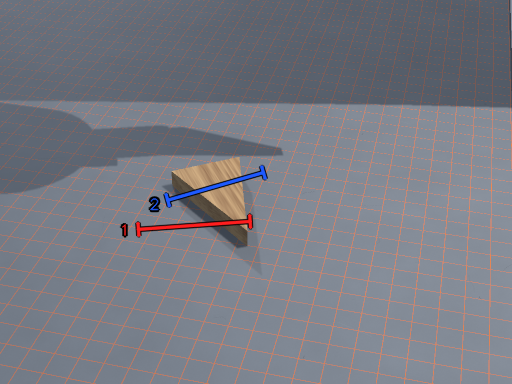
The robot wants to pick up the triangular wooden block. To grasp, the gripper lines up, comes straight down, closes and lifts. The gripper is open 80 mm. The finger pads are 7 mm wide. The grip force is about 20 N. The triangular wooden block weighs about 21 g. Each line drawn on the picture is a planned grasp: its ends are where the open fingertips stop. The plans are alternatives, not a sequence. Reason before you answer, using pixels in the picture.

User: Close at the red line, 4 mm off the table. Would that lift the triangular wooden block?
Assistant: Open fingertips: (138, 229) and (250, 221)
Way in: clear.
The fingers overlap it by 10 mm from their tips.
Width at the pads: 13 mm
Once gripped, the pads press on it about 15° from head-on.
Weight: about 21 g
Center of mass: (218, 192), 36 mm horizontally from the middle of where it's gripped
The pads can hold that.
Answer: Yes

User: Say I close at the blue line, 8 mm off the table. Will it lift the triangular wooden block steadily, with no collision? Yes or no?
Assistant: Open fingertips: (167, 200) and (263, 172)
Way in: clear.
The fingers overlap it by 6 mm from their tips.
Width at the pads: 42 mm
Once gripped, the pads press on it about 15° from head-on.
Weight: about 21 g
Center of mass: (218, 192), 7 mm horizontally from the middle of where it's gripped
The pads can hold that.
Answer: Yes
